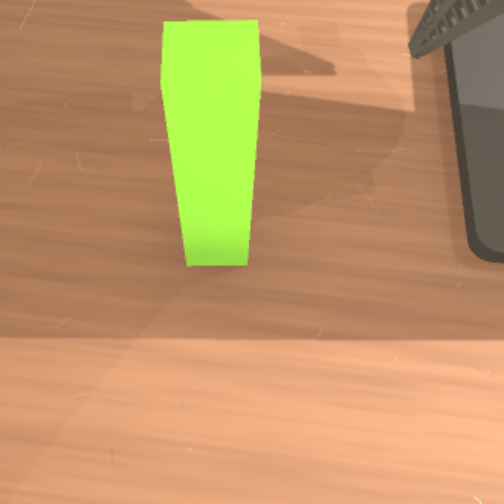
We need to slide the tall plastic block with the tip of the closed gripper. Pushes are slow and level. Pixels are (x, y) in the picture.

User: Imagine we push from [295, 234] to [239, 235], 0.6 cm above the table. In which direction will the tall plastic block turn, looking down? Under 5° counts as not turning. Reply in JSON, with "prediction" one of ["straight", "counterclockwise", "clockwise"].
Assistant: {"prediction": "straight"}
